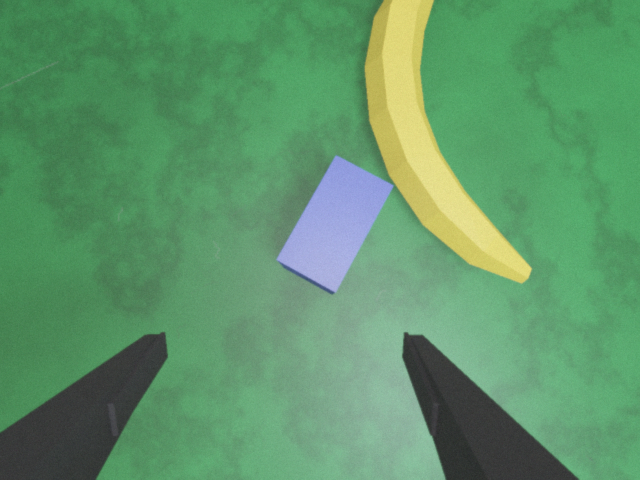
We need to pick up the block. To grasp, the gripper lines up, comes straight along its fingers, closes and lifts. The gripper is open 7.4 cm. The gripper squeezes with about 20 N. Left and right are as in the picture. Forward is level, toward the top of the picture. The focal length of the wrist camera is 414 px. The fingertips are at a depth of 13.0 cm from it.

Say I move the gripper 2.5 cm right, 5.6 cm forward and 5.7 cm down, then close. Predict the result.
It's held firmly, and lifts cleanly.

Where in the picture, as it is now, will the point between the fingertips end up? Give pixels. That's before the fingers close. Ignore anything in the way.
(348, 210)

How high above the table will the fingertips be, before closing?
2.7 cm

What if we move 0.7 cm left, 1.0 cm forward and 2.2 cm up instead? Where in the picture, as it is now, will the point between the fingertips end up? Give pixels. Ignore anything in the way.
(254, 312)

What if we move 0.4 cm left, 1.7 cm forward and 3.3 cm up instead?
(257, 285)
